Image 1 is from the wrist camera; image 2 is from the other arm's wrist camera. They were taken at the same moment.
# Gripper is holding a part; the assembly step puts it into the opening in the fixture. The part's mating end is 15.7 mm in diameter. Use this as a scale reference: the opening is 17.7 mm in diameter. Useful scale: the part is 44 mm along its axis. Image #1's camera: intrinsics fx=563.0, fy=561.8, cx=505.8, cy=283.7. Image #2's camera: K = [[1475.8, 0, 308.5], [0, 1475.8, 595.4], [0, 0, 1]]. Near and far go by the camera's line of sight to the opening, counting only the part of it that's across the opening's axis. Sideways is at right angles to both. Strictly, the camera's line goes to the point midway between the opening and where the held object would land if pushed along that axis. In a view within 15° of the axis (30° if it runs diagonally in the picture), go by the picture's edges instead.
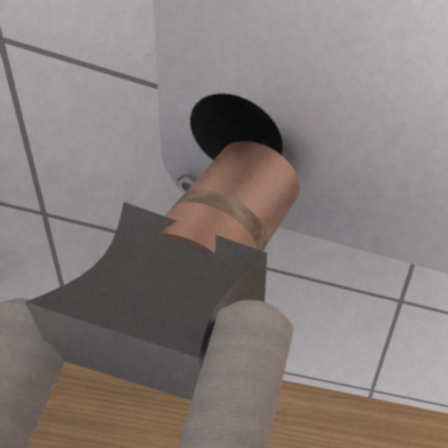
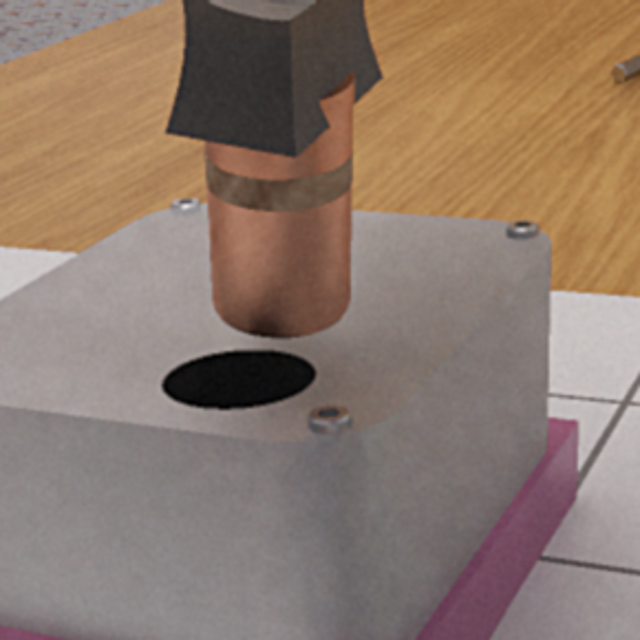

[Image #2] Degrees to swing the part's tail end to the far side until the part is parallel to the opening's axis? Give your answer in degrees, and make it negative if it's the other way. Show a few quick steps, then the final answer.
If it were straight, the part would be seen about 70° from end-on
It's seen about 61° from end-on
Its tail end leans 70 - 61 = 9° to the near side, so its tip points to the far side
Final answer: 9

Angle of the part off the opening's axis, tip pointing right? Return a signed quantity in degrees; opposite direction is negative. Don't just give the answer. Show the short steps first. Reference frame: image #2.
Tip at (281, 305)
30 mm back along its center line: (276, 40)
If it were straight, that would be at (259, 28)
The difference has a component of 15.0 px right
At about 9.77 px/mm, that's 15.0 / 9.77 = 1.5 mm
Its tail end leans asin(1.5 / 30) = 3° that way, so its tip points left
Final answer: -3

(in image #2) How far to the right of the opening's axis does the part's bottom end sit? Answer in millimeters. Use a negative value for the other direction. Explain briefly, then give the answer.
Tip at (281, 305), opening at (238, 378)
Gap along the axis ≈ 6.4 mm
Pushed straight in, it lands at (285, 358)
Its miss has a component of 48.2 px right
Scale that way ≈ 8.71 px/mm
Offset = 48.2 / 8.71 = 5.5 mm
Final answer: 5.5

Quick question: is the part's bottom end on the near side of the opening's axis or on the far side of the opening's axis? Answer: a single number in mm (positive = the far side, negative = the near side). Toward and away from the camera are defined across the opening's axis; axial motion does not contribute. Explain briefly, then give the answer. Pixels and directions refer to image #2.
Image #2: tip at (281, 305), opening at (238, 378)
Image #1: tip at (262, 174), opening at (237, 135)
Let g be the gap along the axis, d the offset away from image #2's camera, and s the offset to the right in image #2
s ≈ 5.5 mm
In image #2 it looks 7.8 mm out along the axis: 0.93 g + 0.38 d - 0.01 s = 7.8
In image #1 it looks 3.5 mm out along the axis: 0.6 g - 0.63 d + 0.49 s = 3.5
Solving: g = 6.5 mm, d = 4.9 mm
Final answer: 4.9

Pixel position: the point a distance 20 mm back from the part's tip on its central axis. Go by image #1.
(209, 242)

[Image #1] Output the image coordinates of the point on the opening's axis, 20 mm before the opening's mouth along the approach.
(196, 192)

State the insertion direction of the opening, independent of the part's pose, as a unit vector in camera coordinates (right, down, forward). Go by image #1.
[0.00, -0.68, 0.73]

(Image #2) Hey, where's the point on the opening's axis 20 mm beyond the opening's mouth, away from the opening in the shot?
(222, 203)

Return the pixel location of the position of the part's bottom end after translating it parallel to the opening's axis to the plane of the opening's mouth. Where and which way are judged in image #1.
(272, 157)
